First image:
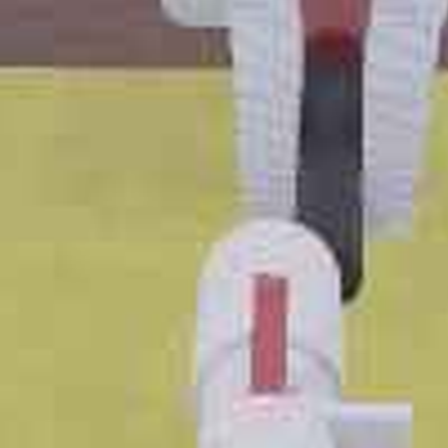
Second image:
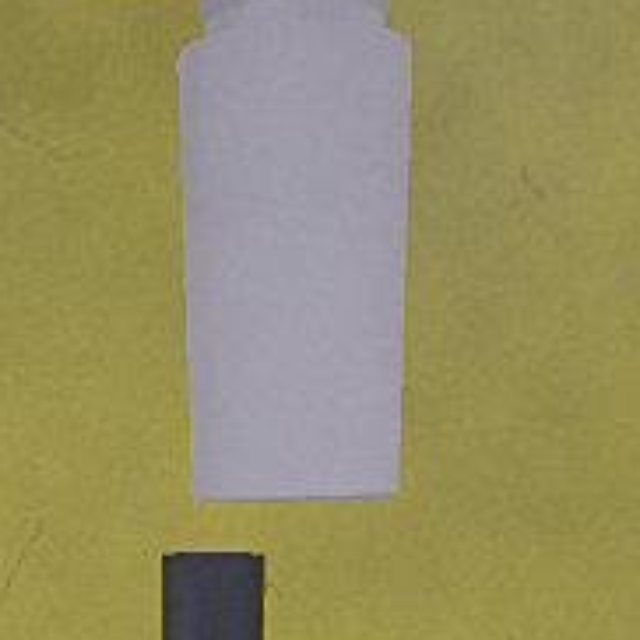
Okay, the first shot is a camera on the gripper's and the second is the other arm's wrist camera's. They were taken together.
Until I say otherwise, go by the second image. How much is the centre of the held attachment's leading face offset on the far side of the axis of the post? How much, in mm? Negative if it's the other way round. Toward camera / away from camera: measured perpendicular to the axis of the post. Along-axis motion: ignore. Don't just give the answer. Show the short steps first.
The second image: leading end at (294, 498), post at (213, 553)
The first image: leading end at (270, 288), post at (326, 278)
Let g be the gap along the axis, d the offset away from the second image's camera, and s the offset to the right in the second image
s ≈ 5.7 mm
In the second image it looks 3.6 mm out along the axis: 1.0 g + 0.02 d = 3.6
In the first image it looks 1.0 mm out along the axis: 0.44 g + 0.89 d - 0.05 s = 1.0
Solving: g = 3.6 mm, d = -0.3 mm
Answer: -0.3

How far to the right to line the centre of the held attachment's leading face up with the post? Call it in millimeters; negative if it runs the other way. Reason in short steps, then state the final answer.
Leading end at (294, 498), post at (213, 553)
Gap along the axis ≈ 3.6 mm
Pushed straight on, it lands at (293, 553)
Its miss has a component of 80.4 px to the right
Scale that way ≈ 14.21 px/mm
Offset = 80.4 / 14.21 = 5.7 mm
Answer: -5.7

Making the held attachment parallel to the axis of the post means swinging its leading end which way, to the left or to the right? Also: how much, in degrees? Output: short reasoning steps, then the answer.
Leading end at (294, 498)
20 mm back along its center line: (294, 154)
If it were straight, that would be at (302, 158)
The difference has a component of 8.2 px to the left
At about 15.9 px/mm, that's 8.2 / 15.9 = 0.5 mm
Its rear end leans asin(0.5 / 20) = 1° that way, so its leading end points to the right
Answer: 1 degree left

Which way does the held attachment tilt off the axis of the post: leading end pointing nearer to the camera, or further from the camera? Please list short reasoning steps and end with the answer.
If it were straight, the held attachment would be seen about 91° from end-on
It's seen about 88° from end-on
Its rear end leans 91 - 88 = 3° nearer to the camera, so its leading end points further from the camera
Answer: further
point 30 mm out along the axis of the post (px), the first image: (322, 436)
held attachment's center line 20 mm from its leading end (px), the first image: (268, 381)
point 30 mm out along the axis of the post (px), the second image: (213, 40)
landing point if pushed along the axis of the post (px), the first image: (271, 271)

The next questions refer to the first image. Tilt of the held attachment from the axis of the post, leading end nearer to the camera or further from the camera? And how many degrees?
3 degrees further

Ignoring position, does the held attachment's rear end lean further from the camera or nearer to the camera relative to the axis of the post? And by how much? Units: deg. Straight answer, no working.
3 degrees nearer
